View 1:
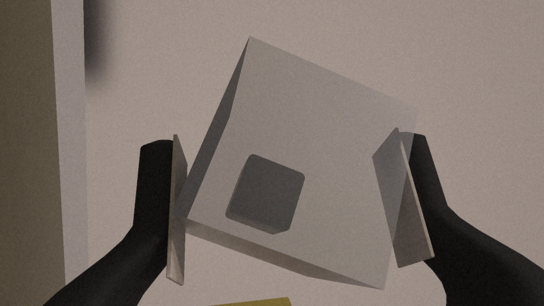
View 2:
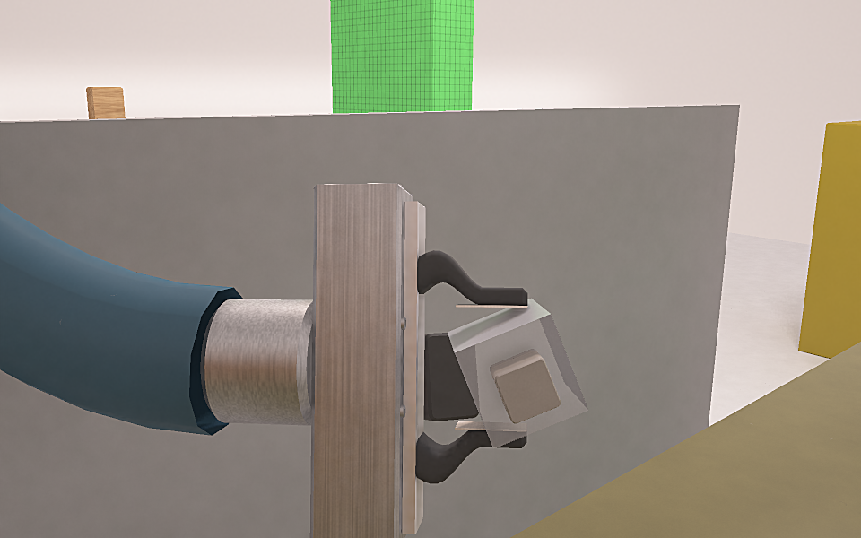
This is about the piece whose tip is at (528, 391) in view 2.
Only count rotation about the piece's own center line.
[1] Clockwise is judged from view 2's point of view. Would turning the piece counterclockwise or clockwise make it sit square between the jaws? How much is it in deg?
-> clockwise, 23°
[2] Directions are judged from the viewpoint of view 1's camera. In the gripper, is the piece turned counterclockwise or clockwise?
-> clockwise
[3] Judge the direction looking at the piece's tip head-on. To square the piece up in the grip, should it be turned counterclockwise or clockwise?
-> clockwise
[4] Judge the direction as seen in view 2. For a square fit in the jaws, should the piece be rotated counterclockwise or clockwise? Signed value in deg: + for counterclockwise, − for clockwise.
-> -23
